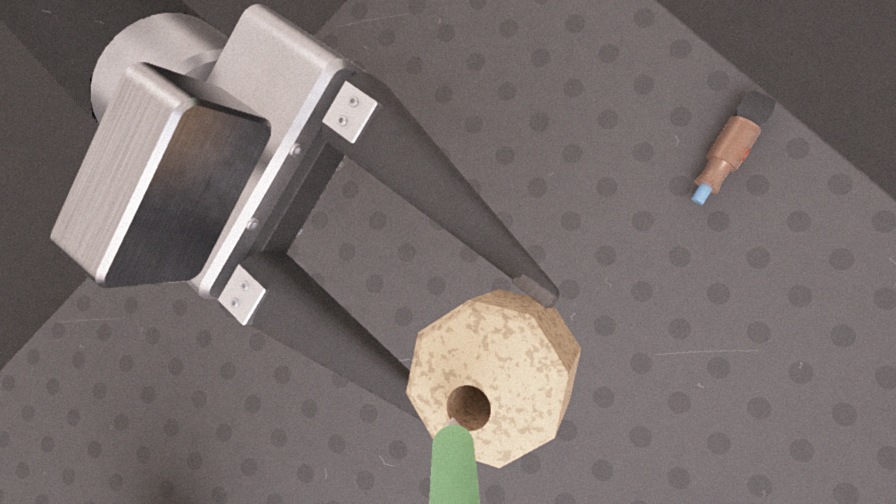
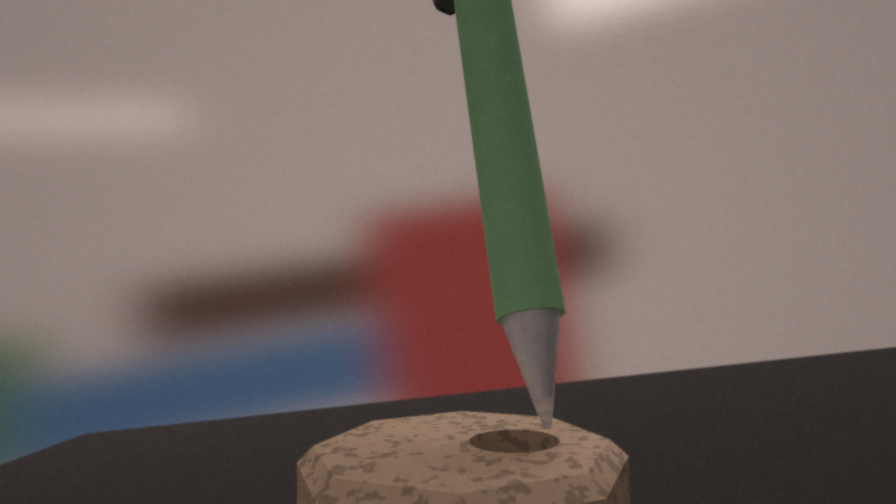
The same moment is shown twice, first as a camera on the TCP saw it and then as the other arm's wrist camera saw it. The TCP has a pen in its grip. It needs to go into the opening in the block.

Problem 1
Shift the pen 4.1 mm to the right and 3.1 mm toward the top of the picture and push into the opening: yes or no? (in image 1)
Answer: No. Tilt the pen's back end 17 degrees to the left and 6 degrees toward the top of the picture, pivoting on its leading end. Then make that move, and guide it straight in.
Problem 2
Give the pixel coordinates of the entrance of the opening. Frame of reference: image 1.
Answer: [468, 408]
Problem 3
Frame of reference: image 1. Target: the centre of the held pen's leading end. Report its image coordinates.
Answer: [452, 419]
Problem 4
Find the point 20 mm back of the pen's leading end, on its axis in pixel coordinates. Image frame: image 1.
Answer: [453, 449]
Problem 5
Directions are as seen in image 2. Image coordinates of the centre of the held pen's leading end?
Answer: [547, 428]
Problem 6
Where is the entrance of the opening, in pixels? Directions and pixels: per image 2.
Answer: [514, 440]
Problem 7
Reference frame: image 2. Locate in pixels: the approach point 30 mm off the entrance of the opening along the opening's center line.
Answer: [507, 242]
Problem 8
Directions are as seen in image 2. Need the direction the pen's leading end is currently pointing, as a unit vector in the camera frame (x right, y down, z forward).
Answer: [0.10, 0.93, -0.35]
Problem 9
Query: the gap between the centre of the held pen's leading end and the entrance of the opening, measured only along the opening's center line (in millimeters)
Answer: 2.0
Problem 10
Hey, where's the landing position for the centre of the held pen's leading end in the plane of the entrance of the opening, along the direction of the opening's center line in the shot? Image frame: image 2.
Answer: [548, 442]
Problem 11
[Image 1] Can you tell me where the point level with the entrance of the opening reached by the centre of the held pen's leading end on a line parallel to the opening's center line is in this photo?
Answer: [454, 417]
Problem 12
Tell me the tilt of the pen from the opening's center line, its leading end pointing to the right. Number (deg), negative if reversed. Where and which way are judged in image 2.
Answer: +6
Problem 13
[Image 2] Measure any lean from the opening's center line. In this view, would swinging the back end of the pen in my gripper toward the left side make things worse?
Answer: Yes
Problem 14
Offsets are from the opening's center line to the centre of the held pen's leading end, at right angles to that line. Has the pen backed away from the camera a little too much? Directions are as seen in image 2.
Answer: No
